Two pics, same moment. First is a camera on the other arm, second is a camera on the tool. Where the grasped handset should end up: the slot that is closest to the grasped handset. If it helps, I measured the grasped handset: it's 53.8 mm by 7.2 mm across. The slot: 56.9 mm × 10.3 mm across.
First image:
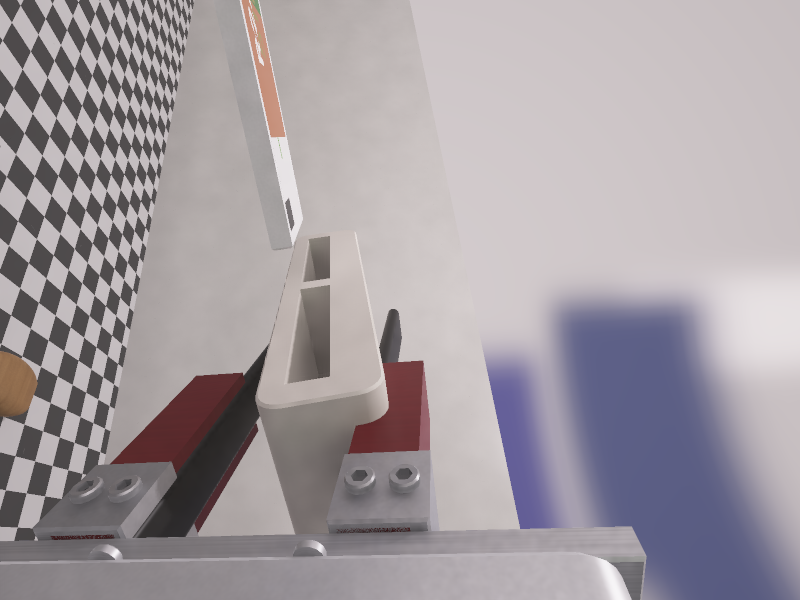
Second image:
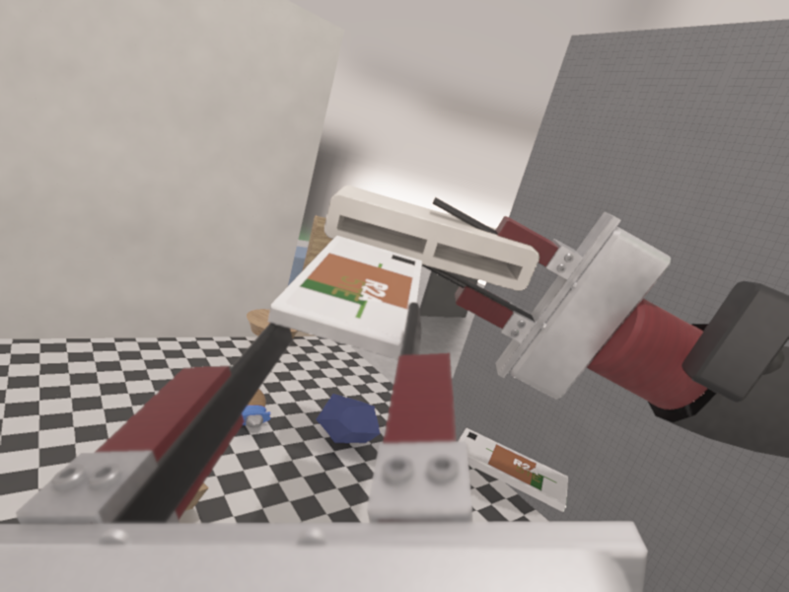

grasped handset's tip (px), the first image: [290, 233]
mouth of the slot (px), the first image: [317, 255]
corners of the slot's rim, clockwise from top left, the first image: [308, 239], [330, 235], [330, 278], [301, 282]
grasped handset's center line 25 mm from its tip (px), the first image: [276, 168]
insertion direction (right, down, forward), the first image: [0.11, 0.90, 0.42]
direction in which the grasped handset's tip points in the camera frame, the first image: [0.12, 0.92, 0.37]
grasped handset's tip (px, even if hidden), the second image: [378, 253]
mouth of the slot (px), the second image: [381, 234]
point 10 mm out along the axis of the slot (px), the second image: [380, 238]
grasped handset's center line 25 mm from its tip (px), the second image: [372, 265]
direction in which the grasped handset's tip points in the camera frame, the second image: [0.10, -0.36, 0.93]
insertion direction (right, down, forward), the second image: [0.05, -0.37, 0.93]
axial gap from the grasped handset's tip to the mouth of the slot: 11 mm
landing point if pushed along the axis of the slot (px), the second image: [379, 248]
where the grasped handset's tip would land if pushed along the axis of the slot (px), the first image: [295, 259]

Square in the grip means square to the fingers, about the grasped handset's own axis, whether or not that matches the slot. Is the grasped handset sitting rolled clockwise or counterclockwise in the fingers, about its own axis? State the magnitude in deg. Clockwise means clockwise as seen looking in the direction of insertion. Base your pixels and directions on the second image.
22° clockwise

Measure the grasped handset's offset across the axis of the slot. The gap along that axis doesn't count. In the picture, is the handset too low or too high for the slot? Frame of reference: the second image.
It's too low in the picture.

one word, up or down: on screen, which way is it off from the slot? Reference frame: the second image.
down

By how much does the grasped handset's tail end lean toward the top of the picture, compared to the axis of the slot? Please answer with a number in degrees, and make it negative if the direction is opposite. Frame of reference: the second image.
0

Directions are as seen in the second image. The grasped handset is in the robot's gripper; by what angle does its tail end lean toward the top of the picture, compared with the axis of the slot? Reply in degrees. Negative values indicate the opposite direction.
0

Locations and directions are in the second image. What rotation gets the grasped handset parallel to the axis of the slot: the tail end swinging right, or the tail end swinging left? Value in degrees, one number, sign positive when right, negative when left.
3

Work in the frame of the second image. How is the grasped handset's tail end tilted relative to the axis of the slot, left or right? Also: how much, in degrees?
3° left
